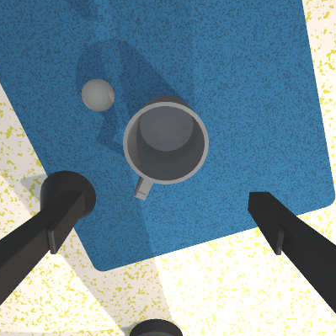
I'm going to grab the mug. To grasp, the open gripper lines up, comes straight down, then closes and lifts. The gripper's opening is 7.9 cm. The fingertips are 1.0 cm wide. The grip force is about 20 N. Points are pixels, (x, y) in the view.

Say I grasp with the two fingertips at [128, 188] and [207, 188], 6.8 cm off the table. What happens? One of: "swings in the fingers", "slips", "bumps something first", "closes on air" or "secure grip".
secure grip
